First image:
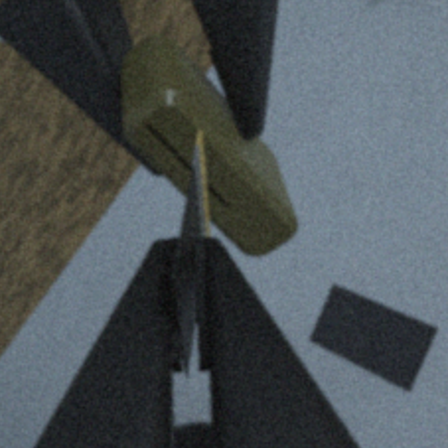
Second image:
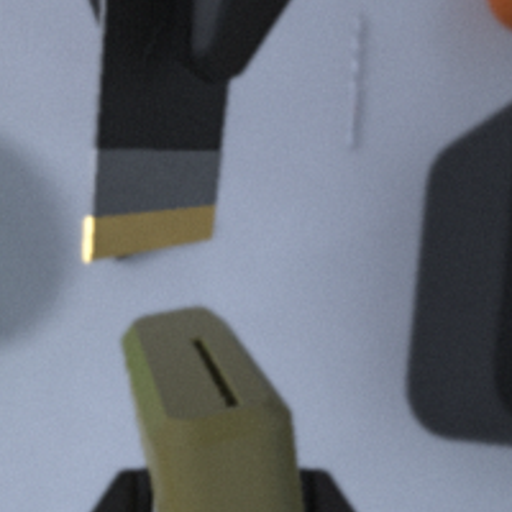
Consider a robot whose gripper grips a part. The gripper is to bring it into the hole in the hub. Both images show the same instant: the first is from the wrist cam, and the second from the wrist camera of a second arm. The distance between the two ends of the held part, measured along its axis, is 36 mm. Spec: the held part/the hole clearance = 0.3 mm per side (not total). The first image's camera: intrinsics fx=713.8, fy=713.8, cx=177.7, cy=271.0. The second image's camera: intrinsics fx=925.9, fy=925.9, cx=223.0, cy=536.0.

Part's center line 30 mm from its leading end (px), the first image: (184, 305)
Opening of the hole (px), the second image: (213, 367)
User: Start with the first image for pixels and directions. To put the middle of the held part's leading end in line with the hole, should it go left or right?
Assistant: Left
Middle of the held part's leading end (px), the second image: (155, 248)
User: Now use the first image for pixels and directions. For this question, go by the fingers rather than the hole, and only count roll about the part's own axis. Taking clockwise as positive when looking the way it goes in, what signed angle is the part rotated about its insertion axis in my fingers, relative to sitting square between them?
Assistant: -3°
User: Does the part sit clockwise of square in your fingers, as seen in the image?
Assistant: No
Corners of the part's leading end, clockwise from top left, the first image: (198, 133), (202, 133), (210, 232), (207, 232)
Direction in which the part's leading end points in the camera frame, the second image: [-0.13, 0.89, 0.43]
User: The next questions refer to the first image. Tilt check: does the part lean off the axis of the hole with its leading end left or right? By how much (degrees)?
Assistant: Right, 14°
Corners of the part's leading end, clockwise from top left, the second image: (86, 259), (205, 238), (210, 239), (92, 261)
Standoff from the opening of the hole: 15.4 mm
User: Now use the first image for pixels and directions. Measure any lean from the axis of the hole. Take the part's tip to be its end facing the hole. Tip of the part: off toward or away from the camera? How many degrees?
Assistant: Toward, 8°
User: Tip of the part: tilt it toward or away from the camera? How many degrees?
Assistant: Away, 8°
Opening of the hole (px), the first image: (189, 169)
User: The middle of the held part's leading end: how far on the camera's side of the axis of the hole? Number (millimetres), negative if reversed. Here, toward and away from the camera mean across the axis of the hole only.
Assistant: 5.1
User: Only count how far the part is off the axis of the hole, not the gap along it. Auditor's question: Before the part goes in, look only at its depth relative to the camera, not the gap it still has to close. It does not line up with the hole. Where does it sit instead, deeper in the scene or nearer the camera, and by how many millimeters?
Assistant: Nearer the camera, 5.1 mm
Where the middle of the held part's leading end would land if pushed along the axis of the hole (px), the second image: (178, 383)
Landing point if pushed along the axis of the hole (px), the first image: (197, 147)
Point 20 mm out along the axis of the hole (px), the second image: (186, 193)
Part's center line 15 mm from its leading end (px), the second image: (169, 97)
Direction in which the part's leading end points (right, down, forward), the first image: [0.14, -0.76, 0.64]
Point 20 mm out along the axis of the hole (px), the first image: (198, 222)
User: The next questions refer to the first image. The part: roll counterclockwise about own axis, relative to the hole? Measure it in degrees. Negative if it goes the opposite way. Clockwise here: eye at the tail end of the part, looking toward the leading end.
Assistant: -35
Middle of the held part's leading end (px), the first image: (204, 186)
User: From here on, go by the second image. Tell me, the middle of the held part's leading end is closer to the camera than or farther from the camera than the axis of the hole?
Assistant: Closer
